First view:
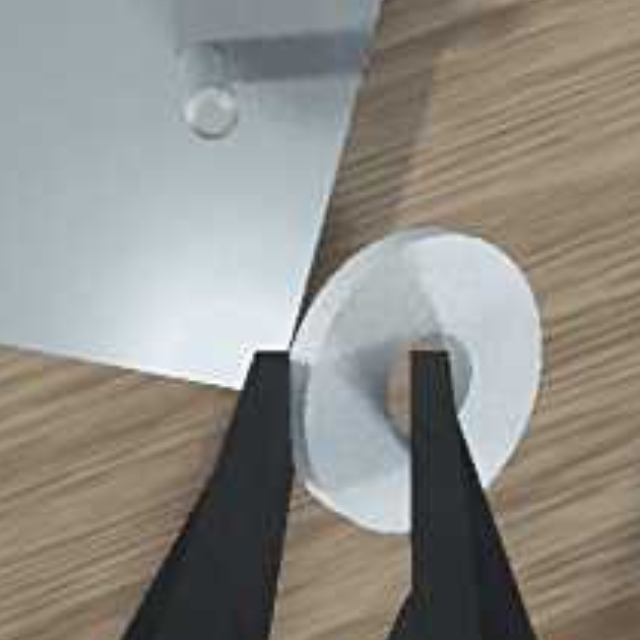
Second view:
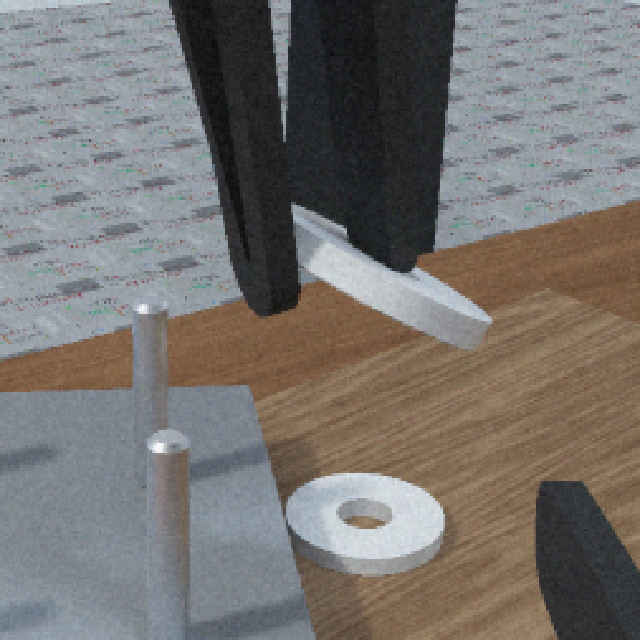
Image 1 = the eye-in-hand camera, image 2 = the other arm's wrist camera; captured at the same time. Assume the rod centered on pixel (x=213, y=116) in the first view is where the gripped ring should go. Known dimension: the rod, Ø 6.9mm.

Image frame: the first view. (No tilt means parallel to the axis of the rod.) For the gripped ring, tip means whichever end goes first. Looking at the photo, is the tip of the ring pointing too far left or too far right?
It's pointing too far left.

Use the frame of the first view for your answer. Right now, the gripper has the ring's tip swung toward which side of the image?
Left

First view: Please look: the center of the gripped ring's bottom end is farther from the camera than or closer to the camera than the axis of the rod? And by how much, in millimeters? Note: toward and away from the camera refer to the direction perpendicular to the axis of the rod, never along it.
farther, 29.2 mm

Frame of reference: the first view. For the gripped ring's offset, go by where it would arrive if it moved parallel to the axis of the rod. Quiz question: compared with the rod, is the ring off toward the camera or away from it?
Away from it

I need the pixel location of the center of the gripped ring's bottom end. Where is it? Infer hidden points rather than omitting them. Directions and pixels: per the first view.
[405, 374]

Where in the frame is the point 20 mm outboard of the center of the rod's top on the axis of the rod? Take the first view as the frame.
[221, 150]

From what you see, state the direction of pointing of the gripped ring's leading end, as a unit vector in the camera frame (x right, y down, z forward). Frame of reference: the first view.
[-0.63, -0.21, 0.75]

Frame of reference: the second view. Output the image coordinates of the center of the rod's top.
[168, 436]

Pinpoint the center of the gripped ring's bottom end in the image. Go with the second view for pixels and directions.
[364, 287]

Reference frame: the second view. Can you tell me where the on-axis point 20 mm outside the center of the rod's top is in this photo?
[168, 318]

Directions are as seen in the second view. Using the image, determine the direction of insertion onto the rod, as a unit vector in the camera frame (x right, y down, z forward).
[-0.04, 0.89, 0.45]

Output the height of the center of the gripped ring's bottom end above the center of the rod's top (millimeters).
32.2 mm

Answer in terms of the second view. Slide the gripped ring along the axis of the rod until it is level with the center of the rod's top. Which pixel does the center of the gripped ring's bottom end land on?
[350, 490]

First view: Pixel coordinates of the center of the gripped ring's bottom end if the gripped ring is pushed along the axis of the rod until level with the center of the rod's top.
[365, 286]
